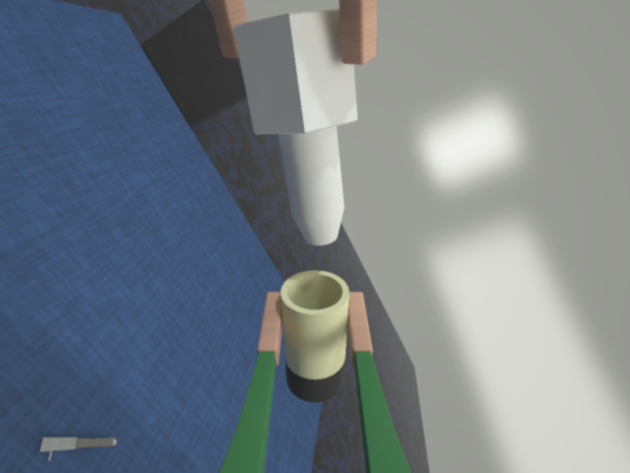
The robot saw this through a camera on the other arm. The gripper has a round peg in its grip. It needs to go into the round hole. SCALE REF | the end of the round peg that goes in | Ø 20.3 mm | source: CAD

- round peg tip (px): (321, 237)
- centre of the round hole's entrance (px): (314, 290)
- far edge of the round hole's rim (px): (315, 274)
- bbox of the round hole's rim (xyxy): [287, 274, 342, 309]
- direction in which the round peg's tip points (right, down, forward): [0.12, 0.88, 0.45]
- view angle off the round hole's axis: 51 degrees
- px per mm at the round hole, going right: 2.5
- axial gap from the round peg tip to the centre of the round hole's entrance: 17.4 mm
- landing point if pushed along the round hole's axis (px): (321, 272)
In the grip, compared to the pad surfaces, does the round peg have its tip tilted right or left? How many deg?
8 degrees right
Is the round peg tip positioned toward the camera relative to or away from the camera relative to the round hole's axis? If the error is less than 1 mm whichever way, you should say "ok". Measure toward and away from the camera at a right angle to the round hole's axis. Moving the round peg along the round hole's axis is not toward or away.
away
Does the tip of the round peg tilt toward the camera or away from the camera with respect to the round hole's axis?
toward
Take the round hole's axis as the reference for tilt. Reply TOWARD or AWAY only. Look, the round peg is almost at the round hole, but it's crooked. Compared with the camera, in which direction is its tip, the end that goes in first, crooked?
TOWARD
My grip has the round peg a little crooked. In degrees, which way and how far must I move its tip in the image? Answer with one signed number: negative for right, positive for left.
7°
